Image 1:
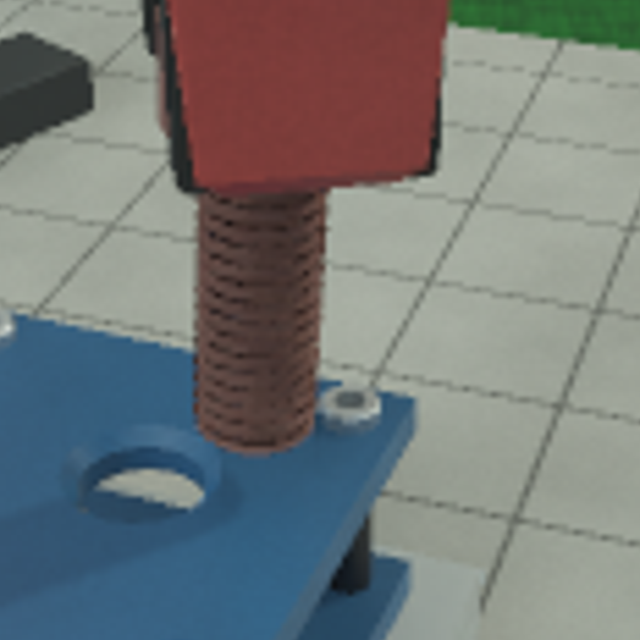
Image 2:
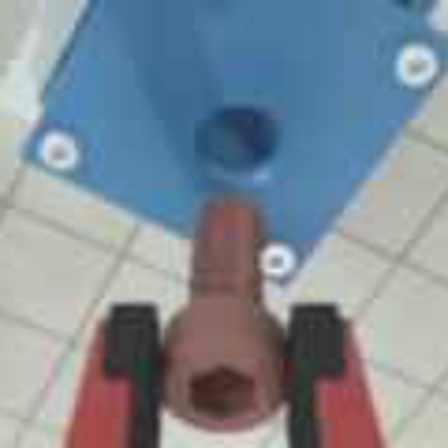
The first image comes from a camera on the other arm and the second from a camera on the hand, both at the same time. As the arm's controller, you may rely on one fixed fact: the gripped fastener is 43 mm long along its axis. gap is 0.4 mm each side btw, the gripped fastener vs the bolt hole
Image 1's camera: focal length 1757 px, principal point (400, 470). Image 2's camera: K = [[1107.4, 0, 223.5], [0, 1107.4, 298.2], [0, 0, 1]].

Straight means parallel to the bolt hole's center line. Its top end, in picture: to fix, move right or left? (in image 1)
left
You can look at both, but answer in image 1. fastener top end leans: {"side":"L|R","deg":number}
{"side":"R","deg":3}
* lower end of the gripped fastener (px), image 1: (254, 421)
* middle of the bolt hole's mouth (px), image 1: (140, 472)
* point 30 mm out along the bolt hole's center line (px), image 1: (117, 205)
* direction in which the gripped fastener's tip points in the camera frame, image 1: [-0.08, 0.79, 0.61]
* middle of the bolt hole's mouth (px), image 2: (243, 144)
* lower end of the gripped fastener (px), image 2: (228, 221)
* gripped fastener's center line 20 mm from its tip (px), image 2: (226, 293)
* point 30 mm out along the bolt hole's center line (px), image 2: (246, 236)
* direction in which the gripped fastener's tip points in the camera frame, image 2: [0.02, -0.62, 0.79]
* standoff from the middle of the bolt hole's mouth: 6.7 mm
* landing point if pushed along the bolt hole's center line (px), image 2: (228, 202)
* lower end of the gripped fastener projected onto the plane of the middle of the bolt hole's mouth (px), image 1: (256, 475)
